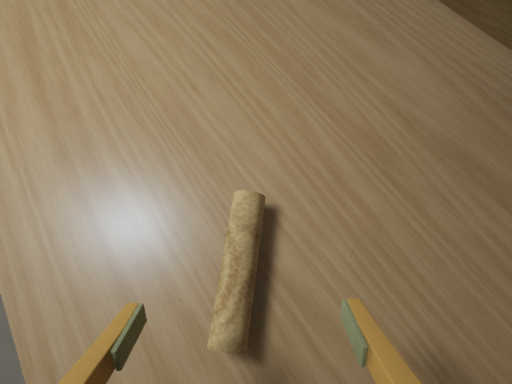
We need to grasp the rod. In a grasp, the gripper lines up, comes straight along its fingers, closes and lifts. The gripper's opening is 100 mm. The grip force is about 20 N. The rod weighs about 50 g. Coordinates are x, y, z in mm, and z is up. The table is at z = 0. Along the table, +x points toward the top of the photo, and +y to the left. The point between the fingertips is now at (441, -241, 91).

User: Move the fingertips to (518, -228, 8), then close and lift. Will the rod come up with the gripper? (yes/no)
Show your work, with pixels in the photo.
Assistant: Open fingertips: (182, 214) and (291, 211)
Their height above the table: 8 mm
Way in: clear.
The fingers overlap it by 33 mm from their tips.
Width at the pads: 30 mm
Once gripped, the pads press on it about 5° from head-on.
Weight: about 50 g
Center of mass: (239, 264)
The pads can hold that.
Answer: yes

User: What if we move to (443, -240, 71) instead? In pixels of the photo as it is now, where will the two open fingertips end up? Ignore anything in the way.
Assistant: (158, 305) and (329, 301)

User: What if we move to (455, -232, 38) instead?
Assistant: (166, 285) and (304, 282)

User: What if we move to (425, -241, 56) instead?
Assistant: (165, 335) and (327, 332)

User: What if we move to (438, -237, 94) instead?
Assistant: (134, 318) and (336, 314)

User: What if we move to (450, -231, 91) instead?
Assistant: (128, 293) and (318, 289)

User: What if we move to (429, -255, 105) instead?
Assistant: (159, 343) and (385, 339)
